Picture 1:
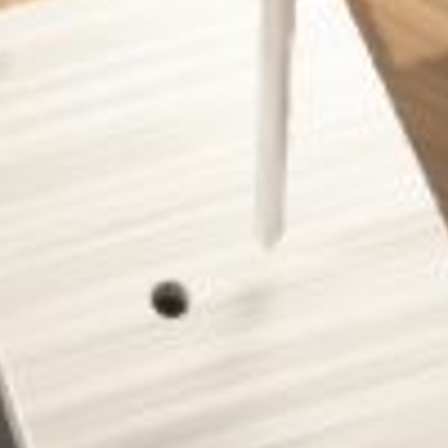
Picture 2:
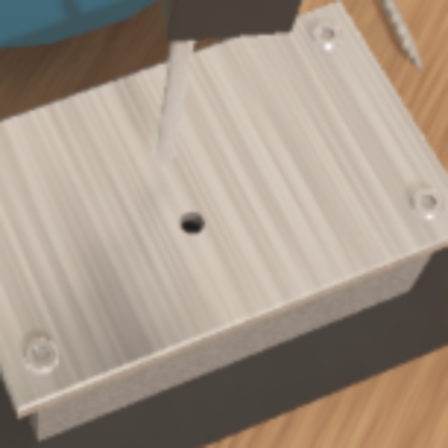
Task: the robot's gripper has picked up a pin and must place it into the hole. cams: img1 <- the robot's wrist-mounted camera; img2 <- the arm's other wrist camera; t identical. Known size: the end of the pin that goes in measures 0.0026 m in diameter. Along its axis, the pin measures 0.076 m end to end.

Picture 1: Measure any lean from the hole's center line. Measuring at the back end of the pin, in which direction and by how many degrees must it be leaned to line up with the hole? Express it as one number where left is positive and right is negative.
-4°

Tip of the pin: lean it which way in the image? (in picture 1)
Left

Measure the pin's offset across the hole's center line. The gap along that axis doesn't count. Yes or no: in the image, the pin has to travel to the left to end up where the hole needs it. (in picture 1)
Yes

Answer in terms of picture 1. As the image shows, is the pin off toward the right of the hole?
Yes

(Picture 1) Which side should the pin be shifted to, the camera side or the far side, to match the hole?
The camera side, 4.9 mm.
